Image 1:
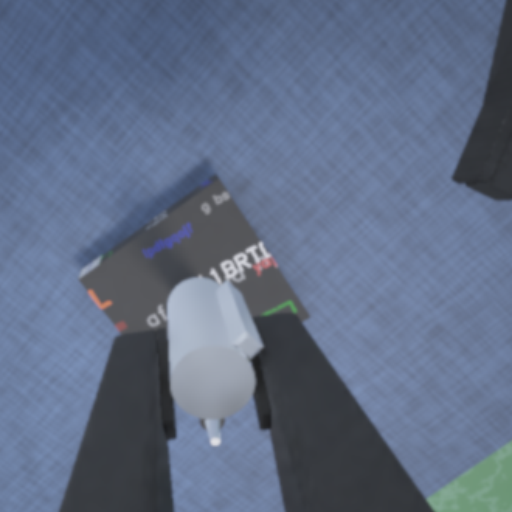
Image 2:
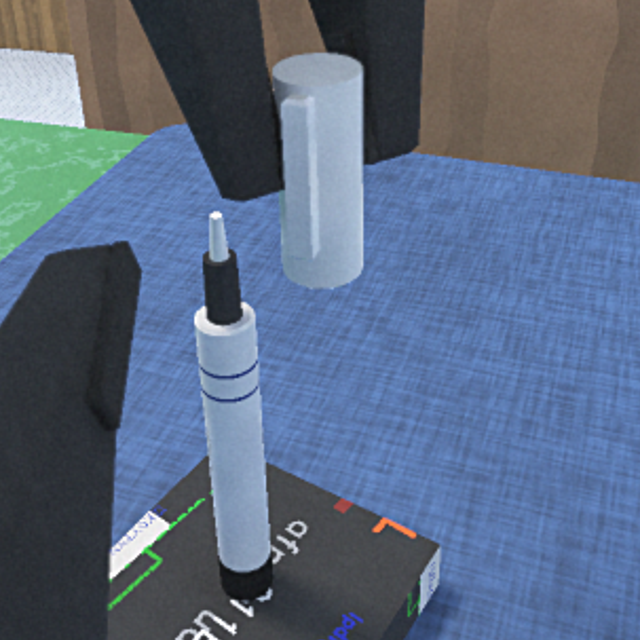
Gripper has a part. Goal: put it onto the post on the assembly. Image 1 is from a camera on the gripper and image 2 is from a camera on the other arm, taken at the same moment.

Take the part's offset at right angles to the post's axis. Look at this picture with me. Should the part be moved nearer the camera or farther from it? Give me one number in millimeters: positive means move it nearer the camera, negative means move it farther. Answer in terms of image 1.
-34.7 mm
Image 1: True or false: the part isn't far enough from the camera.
True
